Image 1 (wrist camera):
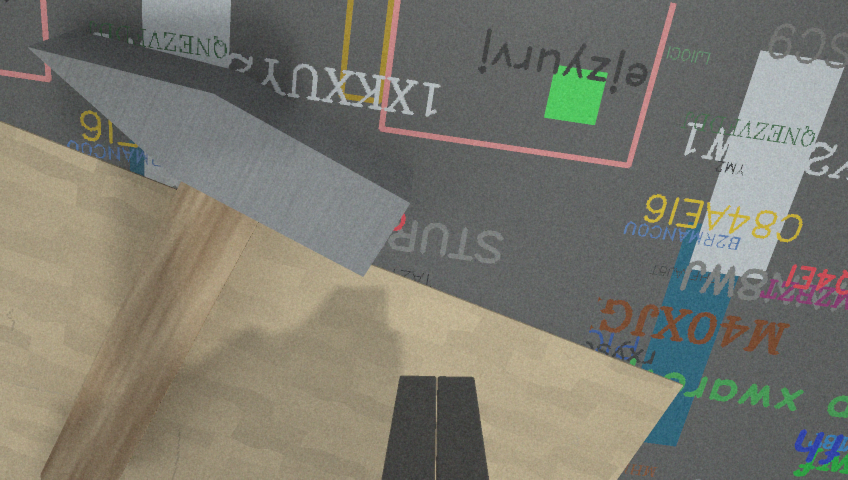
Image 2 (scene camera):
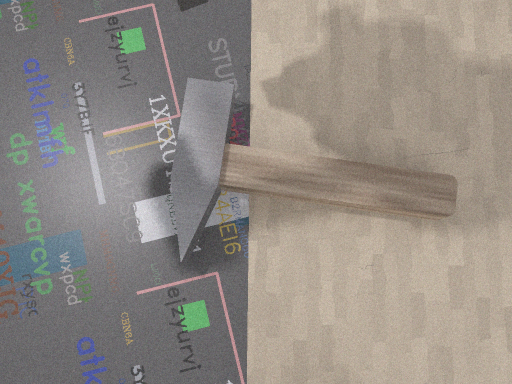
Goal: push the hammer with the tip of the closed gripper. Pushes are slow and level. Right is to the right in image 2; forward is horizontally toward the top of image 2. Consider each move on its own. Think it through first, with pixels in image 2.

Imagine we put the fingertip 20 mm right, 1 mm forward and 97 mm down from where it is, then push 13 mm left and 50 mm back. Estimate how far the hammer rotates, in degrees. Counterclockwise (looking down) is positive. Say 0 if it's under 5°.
Center of mass: [212, 159]
Path: [234, 65] to [214, 137]
Looking along the push, its line passes 2 mm right of the center of mass.
That leaves almost no lever to turn it.
Answer: 0

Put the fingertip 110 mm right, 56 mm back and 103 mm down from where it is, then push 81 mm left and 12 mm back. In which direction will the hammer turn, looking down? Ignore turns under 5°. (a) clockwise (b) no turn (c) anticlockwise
Center of mass: [212, 159]
Path: [367, 149] to [247, 166]
Looking along the push, its line passes 7 mm left of the center of mass.
Pushing on the left turns it clockwise.
Answer: a
